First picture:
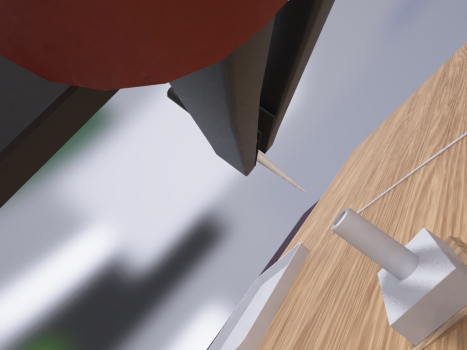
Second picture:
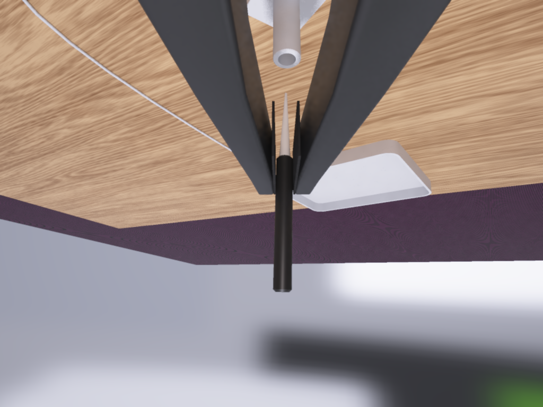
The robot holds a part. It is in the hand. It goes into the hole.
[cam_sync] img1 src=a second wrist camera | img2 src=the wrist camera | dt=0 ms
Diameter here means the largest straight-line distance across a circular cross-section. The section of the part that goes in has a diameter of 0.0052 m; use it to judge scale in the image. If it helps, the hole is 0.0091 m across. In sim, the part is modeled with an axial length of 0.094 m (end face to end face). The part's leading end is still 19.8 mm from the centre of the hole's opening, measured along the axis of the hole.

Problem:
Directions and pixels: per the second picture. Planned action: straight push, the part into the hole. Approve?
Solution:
Yes. It's lined up and straight, so guide it straight in.
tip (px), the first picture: [306, 192]
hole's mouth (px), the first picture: [339, 218]
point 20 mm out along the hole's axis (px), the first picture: [305, 193]
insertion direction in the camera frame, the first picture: [0.79, 0.59, -0.19]
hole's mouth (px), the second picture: [286, 59]
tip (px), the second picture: [285, 93]
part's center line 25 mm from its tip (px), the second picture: [285, 139]
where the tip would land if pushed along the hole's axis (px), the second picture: [285, 59]
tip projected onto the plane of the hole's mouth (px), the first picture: [340, 217]

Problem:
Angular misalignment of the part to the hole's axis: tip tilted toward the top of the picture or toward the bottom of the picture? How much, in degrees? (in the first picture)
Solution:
1.2° down

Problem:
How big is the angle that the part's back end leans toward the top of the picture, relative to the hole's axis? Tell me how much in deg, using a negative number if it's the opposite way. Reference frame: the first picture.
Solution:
1.2
